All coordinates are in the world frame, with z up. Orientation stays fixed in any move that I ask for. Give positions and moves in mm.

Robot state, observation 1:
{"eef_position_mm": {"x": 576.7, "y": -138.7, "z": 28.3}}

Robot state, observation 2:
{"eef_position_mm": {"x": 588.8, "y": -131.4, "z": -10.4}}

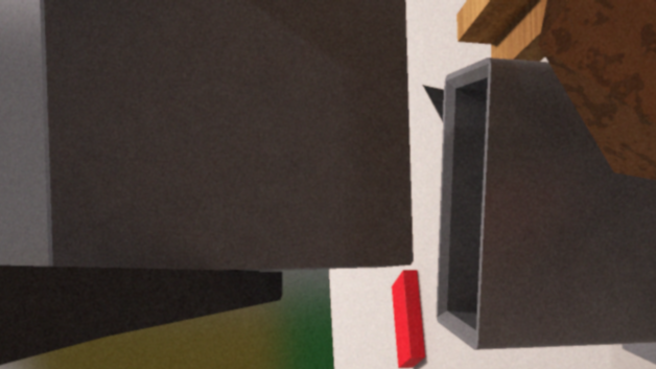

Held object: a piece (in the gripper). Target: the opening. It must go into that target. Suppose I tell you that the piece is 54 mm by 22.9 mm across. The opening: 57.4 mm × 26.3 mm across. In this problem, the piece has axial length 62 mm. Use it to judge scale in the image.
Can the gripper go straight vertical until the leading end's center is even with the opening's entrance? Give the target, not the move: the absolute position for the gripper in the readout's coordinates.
{"x": 588.8, "y": -131.4, "z": -31.3}

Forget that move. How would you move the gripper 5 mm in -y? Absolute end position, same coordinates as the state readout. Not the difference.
{"x": 588.8, "y": -136.4, "z": -10.4}

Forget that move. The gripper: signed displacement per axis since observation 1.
{"x": 12.1, "y": 7.3, "z": -38.7}
